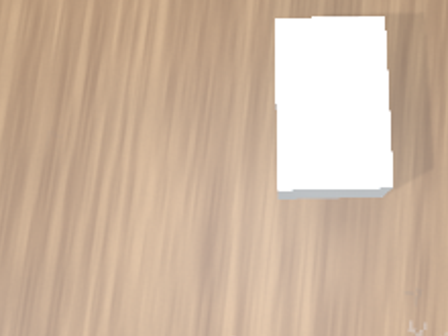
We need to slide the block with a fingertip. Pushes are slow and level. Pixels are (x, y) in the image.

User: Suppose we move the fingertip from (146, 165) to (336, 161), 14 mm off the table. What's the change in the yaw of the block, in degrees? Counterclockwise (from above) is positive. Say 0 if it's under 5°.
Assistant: 38
